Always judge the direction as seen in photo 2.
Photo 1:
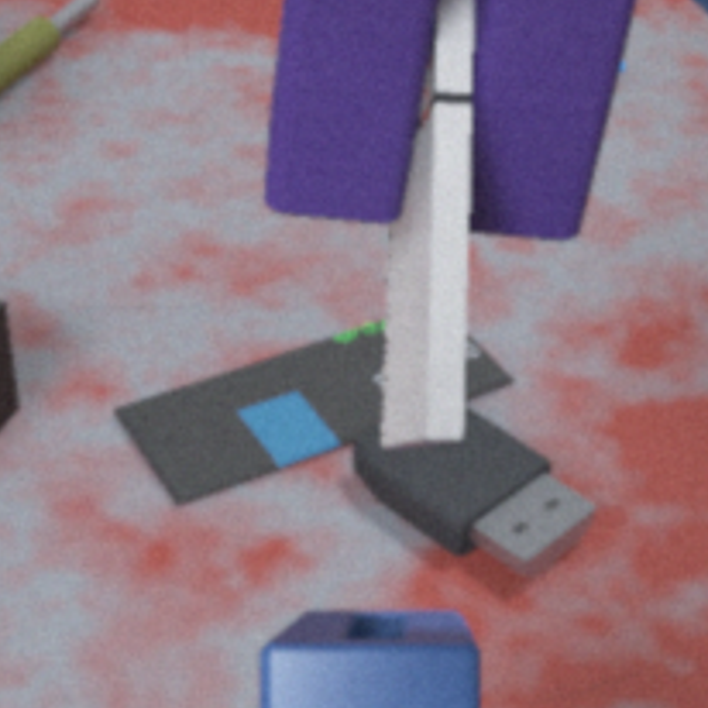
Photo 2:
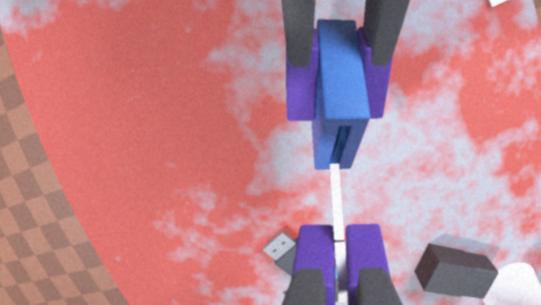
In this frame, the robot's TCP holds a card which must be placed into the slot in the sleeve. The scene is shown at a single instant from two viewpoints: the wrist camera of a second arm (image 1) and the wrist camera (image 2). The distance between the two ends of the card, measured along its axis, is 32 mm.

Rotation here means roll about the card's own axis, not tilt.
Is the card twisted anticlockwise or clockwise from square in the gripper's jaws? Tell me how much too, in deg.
0°
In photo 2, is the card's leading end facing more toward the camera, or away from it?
away
